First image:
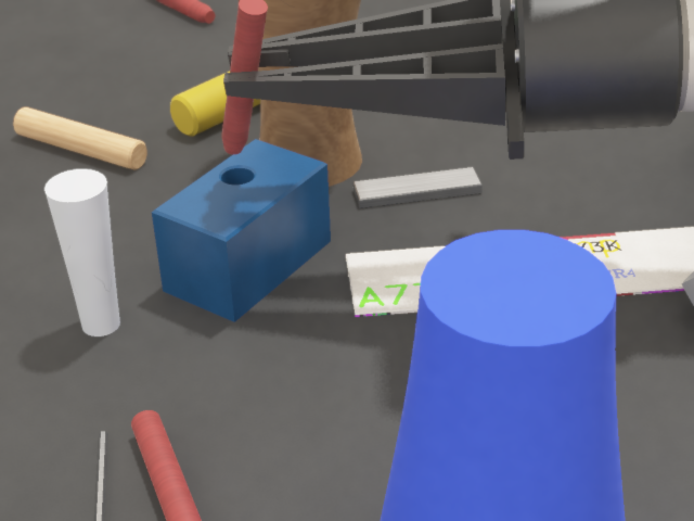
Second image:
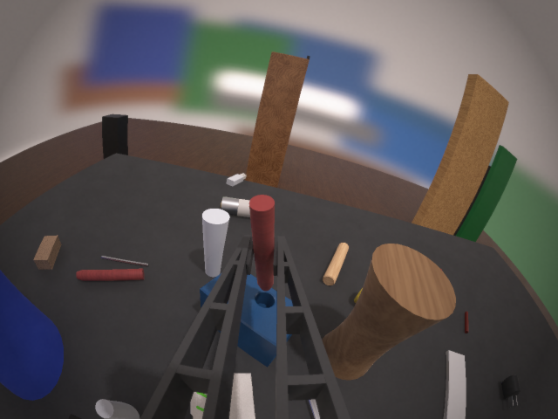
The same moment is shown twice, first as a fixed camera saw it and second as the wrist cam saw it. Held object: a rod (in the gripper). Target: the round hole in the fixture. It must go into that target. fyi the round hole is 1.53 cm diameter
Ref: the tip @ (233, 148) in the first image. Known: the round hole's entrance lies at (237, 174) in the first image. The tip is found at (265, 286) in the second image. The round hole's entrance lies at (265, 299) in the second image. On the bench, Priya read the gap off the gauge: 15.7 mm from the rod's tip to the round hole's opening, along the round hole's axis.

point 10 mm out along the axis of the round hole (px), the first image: (235, 156)
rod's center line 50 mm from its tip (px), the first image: (245, 62)
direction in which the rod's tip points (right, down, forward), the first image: [-0.17, 0.66, 0.73]
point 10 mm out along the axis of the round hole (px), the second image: (267, 291)
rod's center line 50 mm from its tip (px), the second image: (263, 243)
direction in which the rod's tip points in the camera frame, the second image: [-0.02, 0.74, 0.67]
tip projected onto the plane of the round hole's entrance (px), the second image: (262, 298)
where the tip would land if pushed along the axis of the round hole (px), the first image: (236, 177)
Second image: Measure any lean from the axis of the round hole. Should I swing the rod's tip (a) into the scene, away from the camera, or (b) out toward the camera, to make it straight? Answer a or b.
b
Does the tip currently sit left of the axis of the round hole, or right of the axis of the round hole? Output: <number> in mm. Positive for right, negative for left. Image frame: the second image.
-3
